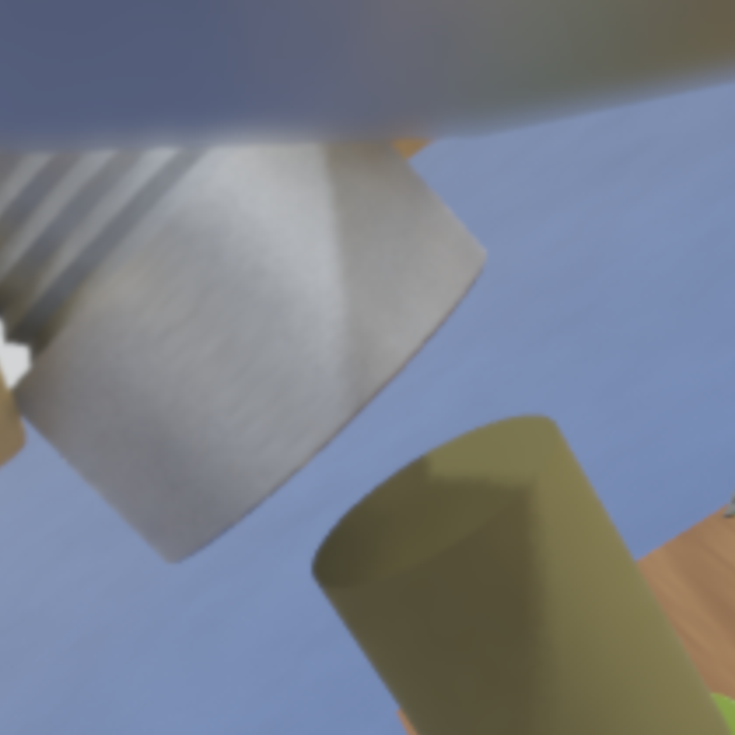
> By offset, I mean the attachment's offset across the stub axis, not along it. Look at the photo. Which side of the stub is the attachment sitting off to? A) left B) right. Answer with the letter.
A
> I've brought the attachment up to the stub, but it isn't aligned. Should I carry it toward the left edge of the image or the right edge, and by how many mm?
The right edge, 4 mm
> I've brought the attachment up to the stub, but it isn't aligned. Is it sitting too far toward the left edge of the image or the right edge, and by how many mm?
The left edge, 4 mm
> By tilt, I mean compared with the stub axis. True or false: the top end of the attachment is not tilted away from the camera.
False
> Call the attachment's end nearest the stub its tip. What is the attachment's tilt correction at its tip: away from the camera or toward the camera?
The tip needs 7.5° away from the camera.
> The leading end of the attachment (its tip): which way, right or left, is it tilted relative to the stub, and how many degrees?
Right, 10.5°
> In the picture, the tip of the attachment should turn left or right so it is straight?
left
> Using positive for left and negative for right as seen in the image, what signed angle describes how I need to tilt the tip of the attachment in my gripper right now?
10.5°
